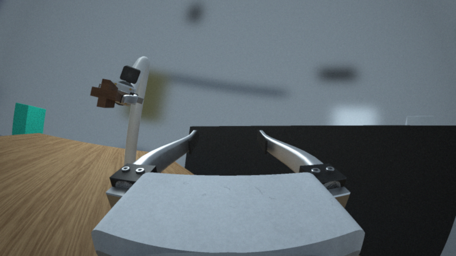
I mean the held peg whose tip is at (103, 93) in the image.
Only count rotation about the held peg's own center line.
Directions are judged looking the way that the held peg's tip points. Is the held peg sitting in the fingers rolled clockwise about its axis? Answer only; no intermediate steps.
Yes
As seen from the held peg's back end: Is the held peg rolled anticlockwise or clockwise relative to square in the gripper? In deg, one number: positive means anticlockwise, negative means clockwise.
-7
